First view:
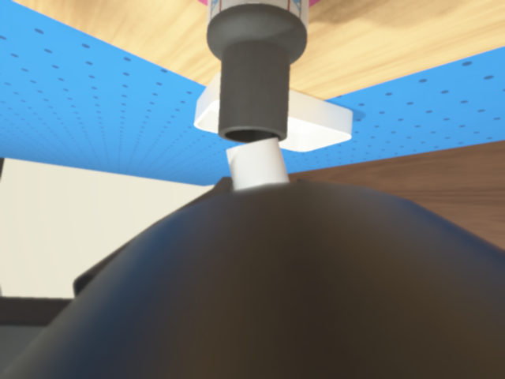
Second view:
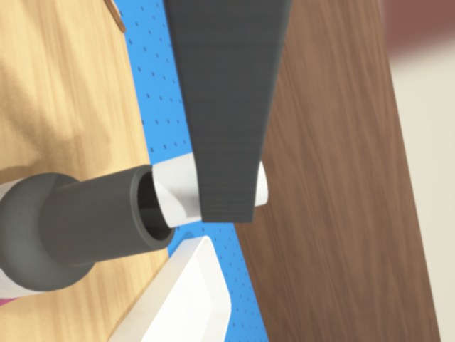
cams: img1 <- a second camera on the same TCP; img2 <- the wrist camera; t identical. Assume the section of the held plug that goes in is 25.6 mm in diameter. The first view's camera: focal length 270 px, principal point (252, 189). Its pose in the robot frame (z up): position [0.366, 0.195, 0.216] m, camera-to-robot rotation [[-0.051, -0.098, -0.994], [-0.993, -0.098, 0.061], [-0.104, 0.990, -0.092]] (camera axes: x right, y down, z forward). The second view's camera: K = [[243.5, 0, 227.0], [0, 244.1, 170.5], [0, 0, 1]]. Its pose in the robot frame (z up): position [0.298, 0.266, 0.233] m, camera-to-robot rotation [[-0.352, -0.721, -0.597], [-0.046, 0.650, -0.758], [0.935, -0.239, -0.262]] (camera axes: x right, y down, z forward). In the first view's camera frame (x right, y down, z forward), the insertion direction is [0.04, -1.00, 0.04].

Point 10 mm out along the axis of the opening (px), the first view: (251, 158)
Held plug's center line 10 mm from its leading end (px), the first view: (256, 165)
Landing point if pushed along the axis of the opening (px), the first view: (252, 134)
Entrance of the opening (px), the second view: (157, 205)

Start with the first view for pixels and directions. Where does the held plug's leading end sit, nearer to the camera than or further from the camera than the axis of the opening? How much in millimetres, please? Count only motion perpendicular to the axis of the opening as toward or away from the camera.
4.0 mm nearer

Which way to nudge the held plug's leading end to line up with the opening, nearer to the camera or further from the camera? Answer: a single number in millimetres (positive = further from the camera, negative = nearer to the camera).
+4.0
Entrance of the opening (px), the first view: (252, 136)
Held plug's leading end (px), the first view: (251, 144)
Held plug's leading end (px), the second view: (163, 195)

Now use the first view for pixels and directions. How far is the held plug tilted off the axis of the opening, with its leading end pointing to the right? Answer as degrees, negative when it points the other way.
-16

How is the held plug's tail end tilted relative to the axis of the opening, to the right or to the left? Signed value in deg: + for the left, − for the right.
-16

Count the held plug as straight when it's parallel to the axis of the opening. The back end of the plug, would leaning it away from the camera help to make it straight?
No

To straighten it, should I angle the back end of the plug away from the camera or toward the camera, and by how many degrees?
Toward the camera, 9 degrees
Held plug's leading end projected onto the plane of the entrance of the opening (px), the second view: (152, 198)
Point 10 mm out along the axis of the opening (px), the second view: (181, 199)
